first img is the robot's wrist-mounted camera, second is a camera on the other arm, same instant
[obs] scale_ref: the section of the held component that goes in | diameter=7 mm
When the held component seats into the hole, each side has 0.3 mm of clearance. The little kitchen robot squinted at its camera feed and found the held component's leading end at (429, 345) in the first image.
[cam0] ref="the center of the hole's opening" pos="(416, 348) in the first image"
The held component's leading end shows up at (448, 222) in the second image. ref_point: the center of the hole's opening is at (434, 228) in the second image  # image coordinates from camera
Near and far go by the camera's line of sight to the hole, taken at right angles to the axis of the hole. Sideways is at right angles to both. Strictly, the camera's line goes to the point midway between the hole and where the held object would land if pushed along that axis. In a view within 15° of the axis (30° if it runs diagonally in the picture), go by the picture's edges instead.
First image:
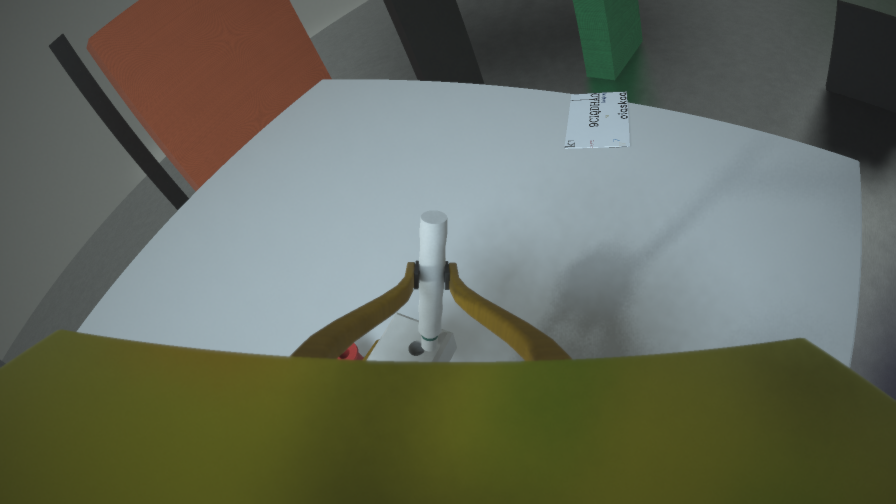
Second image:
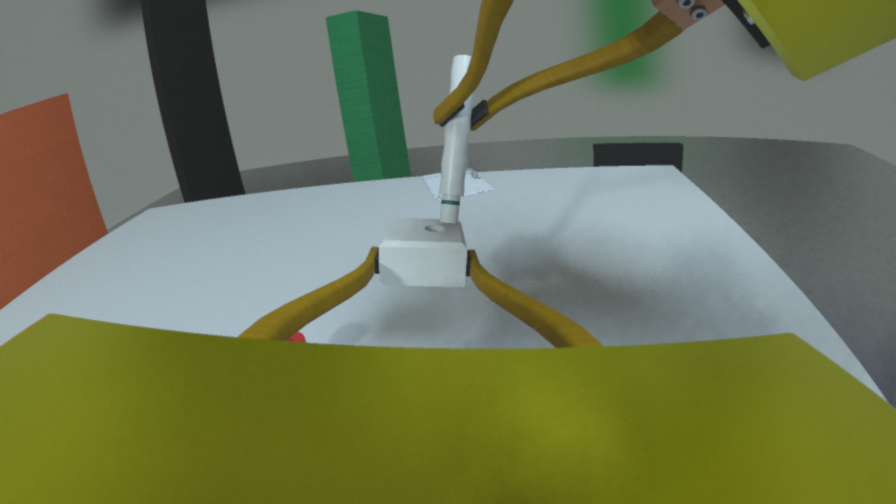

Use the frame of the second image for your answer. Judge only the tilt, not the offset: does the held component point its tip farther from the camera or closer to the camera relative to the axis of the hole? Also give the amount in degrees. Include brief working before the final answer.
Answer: If it were straight, the held component would be seen about 72° from end-on
It's seen about 89° from end-on
Its back end leans 89 - 72 = 17° farther from the camera, so its tip points closer to the camera
So: Closer, 17 degrees

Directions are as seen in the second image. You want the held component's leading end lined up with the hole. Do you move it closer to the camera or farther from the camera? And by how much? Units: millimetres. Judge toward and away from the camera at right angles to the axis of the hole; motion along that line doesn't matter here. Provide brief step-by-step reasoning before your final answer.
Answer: The second image: tip at (448, 222), hole at (434, 228)
The first image: tip at (429, 345), hole at (416, 348)
Let g be the gap along the axis, d the offset away from the second image's camera, and s the offset to the right in the second image
s ≈ 5.0 mm
In the second image it looks 2.3 mm out along the axis: 0.95 g + 0.32 d - 0.01 s = 2.3
In the first image it looks 5.4 mm across the axis (right is positive): 0.78 d + 0.62 s = 5.4
Solving: g = 1.5 mm, d = 2.9 mm
So: Closer, 2.9 mm

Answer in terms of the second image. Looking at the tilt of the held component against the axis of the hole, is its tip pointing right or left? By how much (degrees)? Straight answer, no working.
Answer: Left, 3 degrees

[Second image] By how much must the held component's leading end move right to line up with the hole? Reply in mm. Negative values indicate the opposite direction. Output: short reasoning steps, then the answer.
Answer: Tip at (448, 222), hole at (434, 228)
Gap along the axis ≈ 1.5 mm
Pushed straight in, it lands at (448, 226)
Its miss has a component of 13.5 px right
Scale that way ≈ 2.69 px/mm
Offset = 13.5 / 2.69 = 5.0 mm
So: -5.0

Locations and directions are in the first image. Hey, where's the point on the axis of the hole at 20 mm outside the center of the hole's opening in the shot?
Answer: (406, 324)

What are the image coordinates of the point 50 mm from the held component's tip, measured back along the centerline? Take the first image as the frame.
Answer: (432, 251)

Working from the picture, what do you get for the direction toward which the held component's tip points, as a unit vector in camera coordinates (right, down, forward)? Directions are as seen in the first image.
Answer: [-0.05, 0.81, 0.59]

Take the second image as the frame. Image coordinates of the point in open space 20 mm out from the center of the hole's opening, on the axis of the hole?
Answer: (437, 175)

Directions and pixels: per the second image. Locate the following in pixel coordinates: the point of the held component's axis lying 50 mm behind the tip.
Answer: (461, 93)

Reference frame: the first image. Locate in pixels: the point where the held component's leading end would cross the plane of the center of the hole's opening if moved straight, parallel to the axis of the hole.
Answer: (429, 347)
